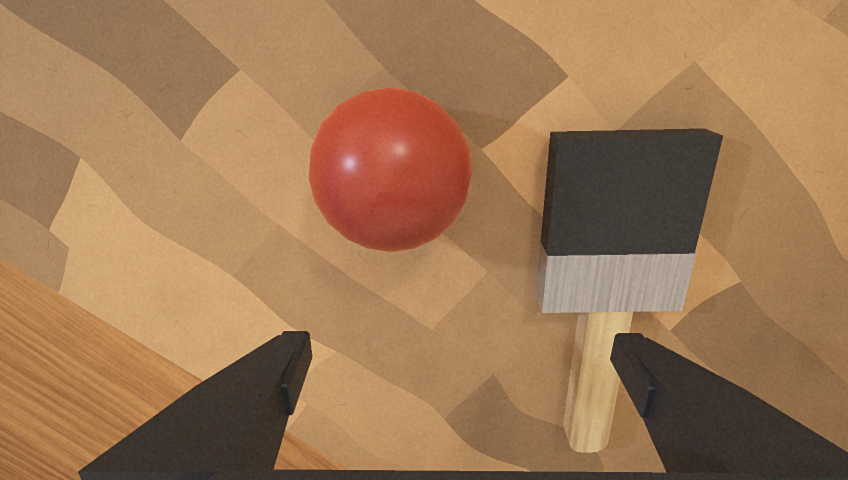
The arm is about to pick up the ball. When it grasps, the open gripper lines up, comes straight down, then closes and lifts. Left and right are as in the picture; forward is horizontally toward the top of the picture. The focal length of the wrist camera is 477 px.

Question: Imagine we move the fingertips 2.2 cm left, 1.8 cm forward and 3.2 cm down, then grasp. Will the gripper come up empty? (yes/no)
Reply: yes

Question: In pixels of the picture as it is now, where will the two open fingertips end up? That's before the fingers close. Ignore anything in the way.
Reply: [260, 239] and [519, 240]

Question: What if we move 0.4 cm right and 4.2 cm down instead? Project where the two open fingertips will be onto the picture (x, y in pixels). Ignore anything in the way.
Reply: [346, 272] and [580, 273]
